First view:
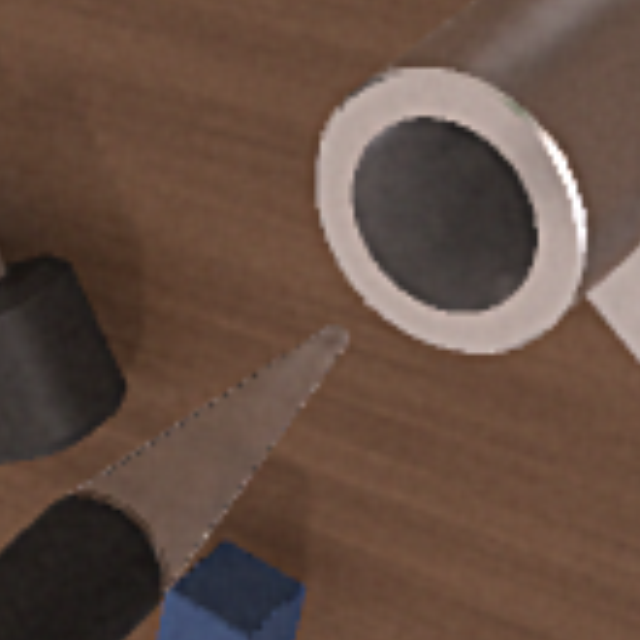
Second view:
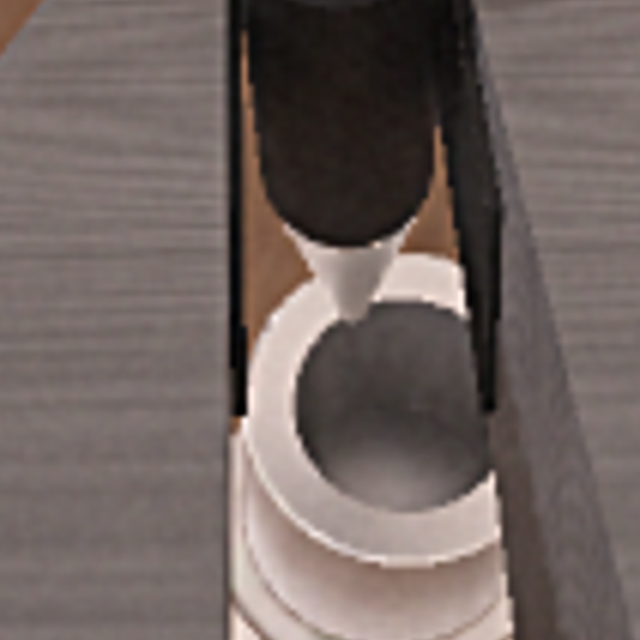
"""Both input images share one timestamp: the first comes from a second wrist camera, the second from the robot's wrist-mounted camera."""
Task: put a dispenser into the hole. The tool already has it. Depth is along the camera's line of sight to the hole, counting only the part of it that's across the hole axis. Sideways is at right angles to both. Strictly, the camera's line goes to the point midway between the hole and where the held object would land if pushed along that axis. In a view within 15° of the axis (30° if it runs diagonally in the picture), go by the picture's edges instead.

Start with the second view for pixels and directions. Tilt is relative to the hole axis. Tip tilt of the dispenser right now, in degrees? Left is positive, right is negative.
-2°

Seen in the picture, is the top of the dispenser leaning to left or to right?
left

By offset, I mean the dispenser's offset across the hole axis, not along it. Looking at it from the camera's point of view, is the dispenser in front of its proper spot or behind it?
behind

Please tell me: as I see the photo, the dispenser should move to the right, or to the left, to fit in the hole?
To the right

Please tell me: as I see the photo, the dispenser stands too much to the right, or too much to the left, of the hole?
Too much to the left
